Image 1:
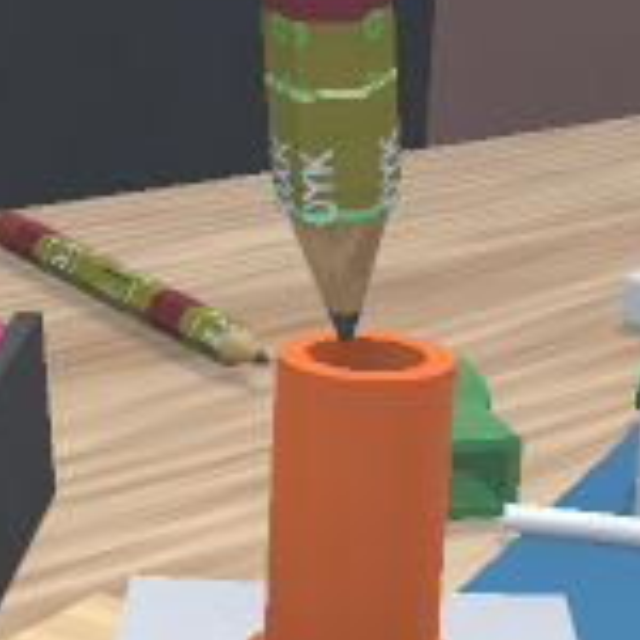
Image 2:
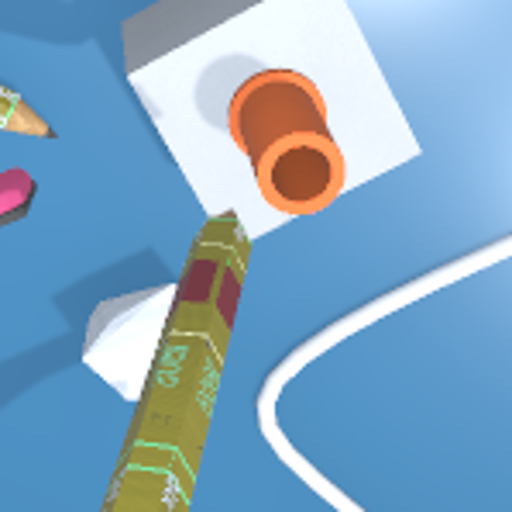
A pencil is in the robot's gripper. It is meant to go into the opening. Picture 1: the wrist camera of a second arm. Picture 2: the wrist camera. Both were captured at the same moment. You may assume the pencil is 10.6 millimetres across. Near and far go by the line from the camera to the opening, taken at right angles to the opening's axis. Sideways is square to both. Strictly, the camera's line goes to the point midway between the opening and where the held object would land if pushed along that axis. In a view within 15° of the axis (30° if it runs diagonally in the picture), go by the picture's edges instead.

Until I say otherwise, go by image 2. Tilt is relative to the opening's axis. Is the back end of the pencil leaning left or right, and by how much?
Left, 12°
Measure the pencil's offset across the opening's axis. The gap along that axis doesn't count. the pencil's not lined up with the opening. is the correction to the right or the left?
to the right
